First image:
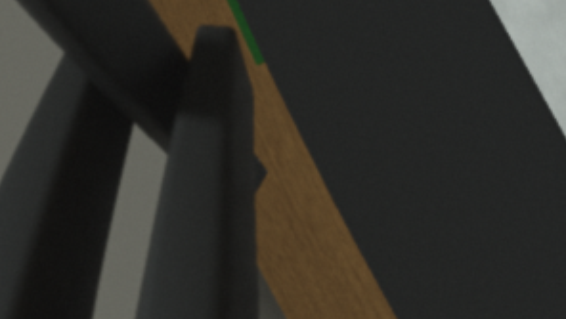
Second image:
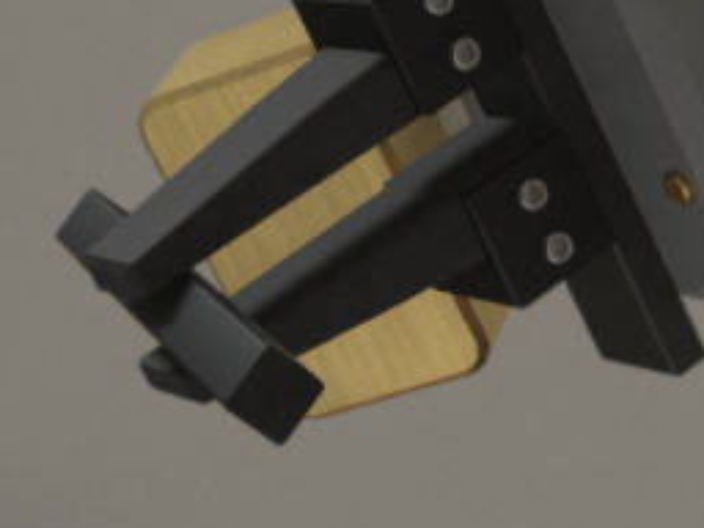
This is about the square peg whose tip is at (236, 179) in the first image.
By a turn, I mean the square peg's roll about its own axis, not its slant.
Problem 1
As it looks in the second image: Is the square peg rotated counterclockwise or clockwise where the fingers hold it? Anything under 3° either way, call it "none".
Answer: counterclockwise
